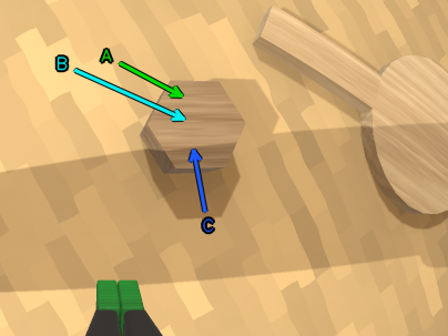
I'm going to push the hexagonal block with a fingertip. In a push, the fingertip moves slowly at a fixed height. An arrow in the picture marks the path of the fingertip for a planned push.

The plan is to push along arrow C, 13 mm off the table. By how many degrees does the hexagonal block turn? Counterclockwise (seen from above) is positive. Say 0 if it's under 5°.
0
